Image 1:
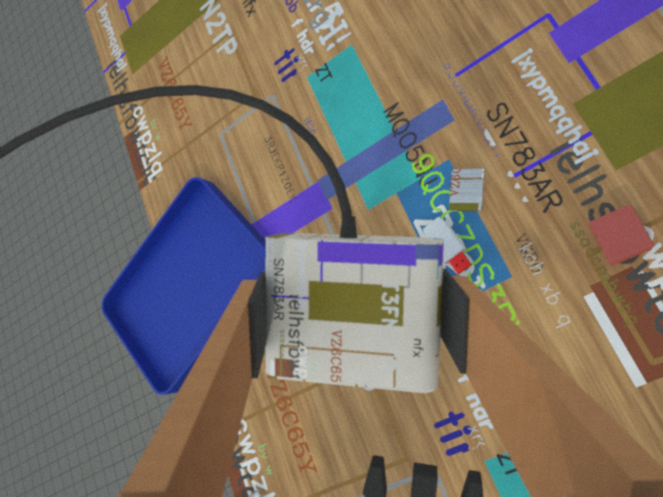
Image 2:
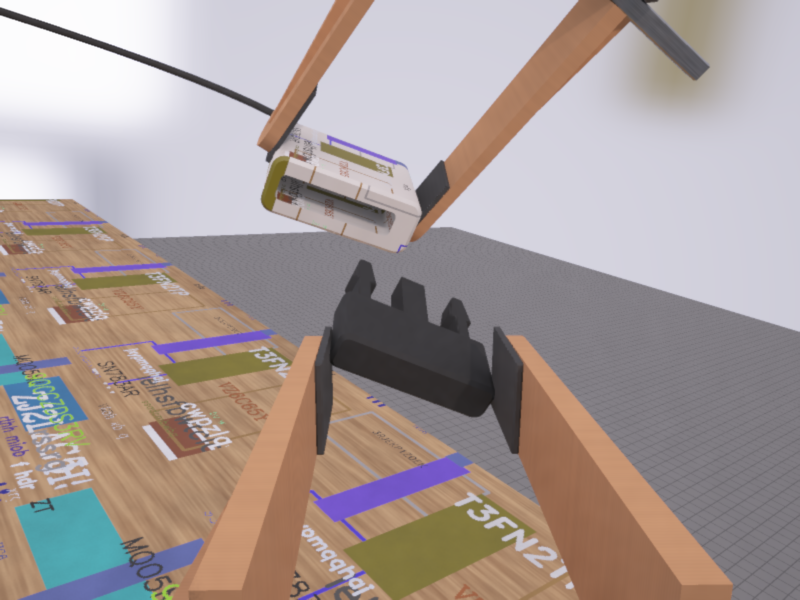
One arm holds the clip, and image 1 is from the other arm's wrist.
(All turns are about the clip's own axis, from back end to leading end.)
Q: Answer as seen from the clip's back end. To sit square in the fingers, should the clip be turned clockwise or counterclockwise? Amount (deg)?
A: Counterclockwise, 25°
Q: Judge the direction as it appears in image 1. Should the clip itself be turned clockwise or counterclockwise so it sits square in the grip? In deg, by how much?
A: Clockwise, 25°
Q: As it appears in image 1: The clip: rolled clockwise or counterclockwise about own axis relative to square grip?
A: Counterclockwise
